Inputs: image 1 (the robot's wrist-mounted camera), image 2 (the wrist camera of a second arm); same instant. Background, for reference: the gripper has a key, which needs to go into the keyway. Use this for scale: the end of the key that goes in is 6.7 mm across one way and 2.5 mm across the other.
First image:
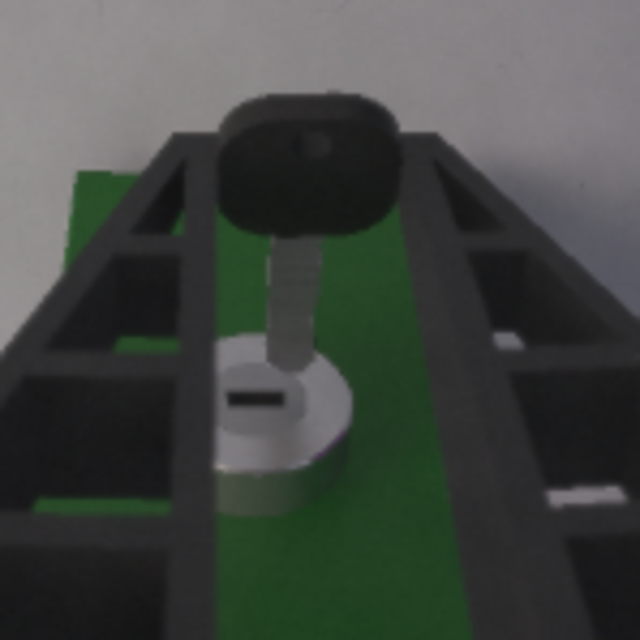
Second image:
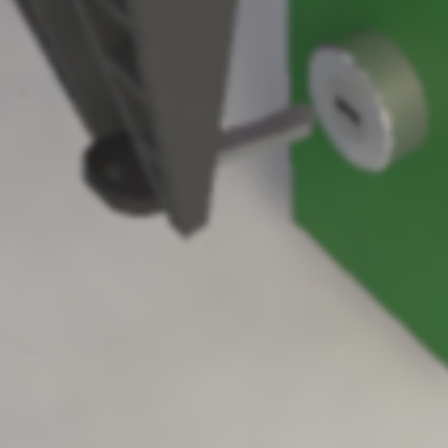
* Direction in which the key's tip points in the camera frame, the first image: [0.00, 0.74, 0.68]

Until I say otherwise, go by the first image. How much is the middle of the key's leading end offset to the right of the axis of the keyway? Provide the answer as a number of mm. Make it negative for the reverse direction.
4

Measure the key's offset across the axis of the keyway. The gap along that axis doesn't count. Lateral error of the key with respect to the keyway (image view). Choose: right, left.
Right
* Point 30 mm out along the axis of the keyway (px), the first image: [261, 211]
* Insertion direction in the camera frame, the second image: [0.81, -0.50, 0.30]
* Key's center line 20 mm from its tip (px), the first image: [300, 267]
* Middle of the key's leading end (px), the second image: [311, 114]

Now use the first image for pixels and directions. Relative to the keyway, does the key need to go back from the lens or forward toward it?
Forward toward the lens, 2 mm.

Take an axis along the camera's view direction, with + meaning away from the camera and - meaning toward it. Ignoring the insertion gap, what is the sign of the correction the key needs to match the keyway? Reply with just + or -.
-
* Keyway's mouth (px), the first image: [255, 399]
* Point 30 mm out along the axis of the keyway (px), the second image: [209, 184]

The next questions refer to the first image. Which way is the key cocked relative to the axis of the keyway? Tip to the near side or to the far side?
Far side
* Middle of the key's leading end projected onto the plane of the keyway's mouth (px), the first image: [291, 390]
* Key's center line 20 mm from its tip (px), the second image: [221, 144]
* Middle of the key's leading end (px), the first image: [292, 364]

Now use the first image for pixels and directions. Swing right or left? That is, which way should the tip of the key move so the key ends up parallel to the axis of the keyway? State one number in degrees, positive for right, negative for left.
1
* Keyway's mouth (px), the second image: [347, 110]
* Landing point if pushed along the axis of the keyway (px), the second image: [332, 103]
